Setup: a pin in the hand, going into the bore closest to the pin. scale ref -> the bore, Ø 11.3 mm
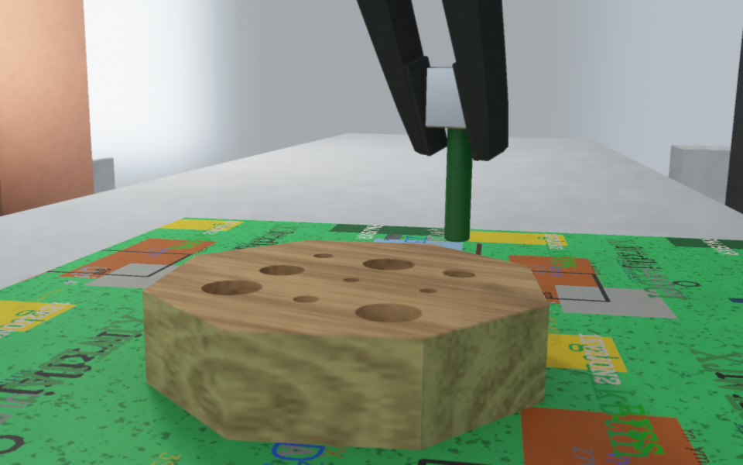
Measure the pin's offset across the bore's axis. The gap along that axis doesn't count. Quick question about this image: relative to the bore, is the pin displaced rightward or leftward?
It's displaced leftward.
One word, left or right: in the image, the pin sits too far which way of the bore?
left
